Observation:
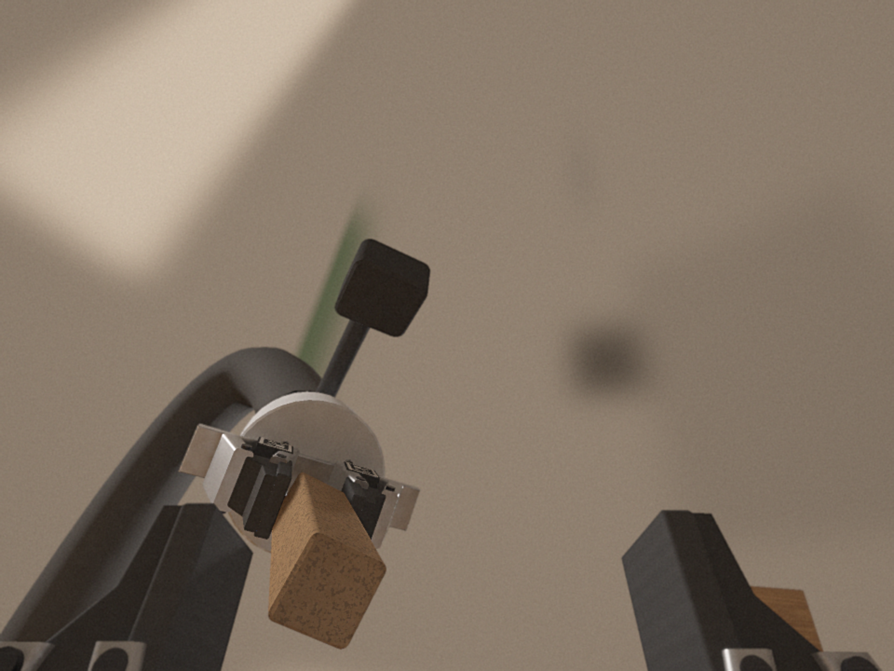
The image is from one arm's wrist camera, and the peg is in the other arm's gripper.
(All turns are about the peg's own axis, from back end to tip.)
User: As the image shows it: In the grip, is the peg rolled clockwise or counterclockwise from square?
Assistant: clockwise

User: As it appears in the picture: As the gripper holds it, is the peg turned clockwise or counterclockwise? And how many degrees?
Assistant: clockwise, 11°

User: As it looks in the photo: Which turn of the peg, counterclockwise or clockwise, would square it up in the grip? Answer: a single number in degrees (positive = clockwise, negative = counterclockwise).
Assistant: -11
